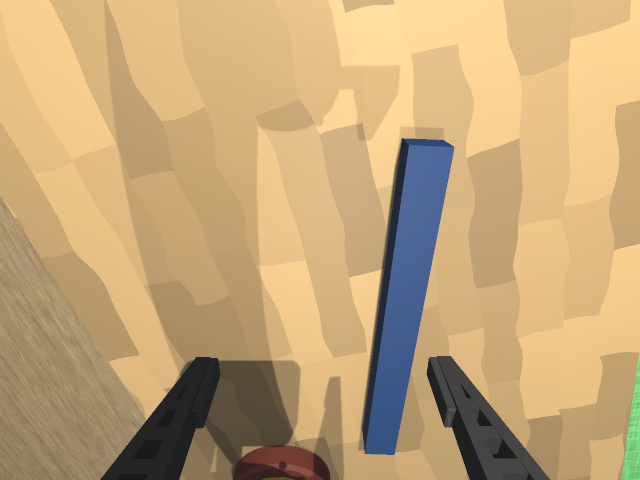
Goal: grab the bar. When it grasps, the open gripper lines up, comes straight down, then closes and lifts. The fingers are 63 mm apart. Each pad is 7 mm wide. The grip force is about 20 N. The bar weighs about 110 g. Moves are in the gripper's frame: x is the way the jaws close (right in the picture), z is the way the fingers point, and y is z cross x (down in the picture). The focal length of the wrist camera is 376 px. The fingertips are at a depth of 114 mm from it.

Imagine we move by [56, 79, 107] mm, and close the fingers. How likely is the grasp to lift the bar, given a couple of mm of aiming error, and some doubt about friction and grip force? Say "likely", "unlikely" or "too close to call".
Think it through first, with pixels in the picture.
Open fingertips: [360, 336] and [457, 335]
Their height above the table: 28 mm
Way in: clear.
Between the pads: nothing. They close 8 mm short of it.
Answer: unlikely

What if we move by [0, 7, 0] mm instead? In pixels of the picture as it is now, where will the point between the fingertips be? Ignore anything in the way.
[323, 382]
